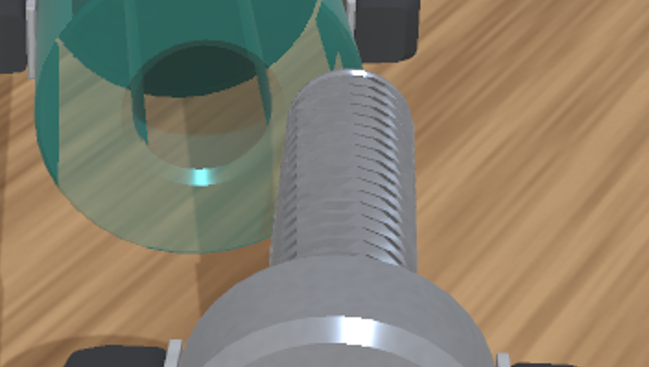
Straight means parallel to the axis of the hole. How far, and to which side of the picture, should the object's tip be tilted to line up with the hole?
9° to the left

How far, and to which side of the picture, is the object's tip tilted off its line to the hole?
9° to the right

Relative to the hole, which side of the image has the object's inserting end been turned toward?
Right

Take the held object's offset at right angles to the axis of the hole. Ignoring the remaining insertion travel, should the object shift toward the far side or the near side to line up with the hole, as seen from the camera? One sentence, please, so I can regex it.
It should shift toward the near side.

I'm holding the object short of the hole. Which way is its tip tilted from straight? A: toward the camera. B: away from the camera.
B

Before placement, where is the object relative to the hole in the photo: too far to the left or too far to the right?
It's too far to the right.

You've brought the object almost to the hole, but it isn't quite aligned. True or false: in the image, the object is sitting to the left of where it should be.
False

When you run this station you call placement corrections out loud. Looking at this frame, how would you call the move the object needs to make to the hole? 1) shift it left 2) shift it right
1
